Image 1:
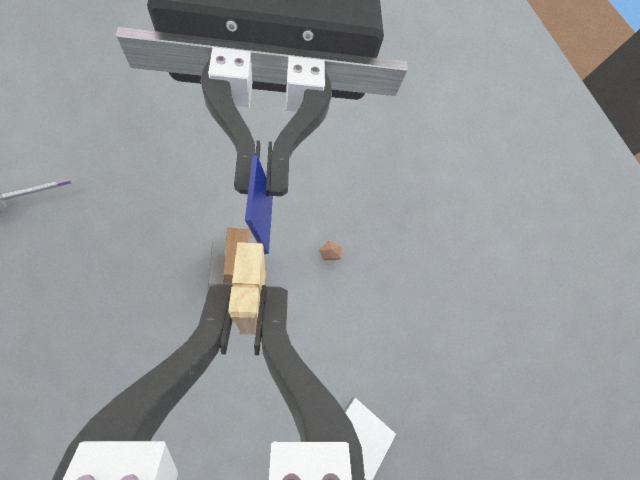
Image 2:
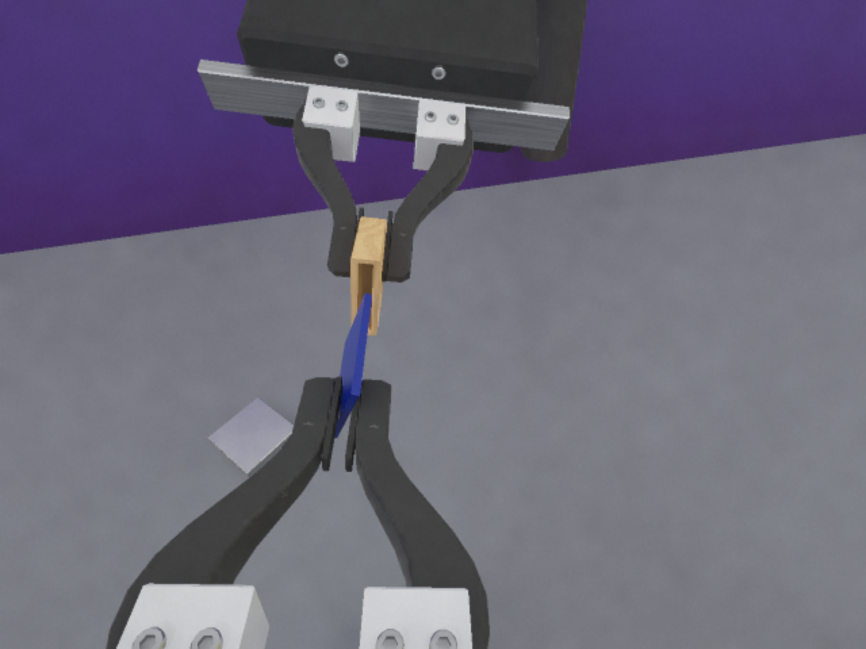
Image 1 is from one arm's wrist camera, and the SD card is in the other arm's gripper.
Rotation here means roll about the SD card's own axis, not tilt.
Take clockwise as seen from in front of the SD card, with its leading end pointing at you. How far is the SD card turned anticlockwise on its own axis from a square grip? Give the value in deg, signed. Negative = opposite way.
+16
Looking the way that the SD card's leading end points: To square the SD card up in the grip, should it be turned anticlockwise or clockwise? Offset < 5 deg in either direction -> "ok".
Anticlockwise
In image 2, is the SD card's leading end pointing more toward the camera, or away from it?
Away
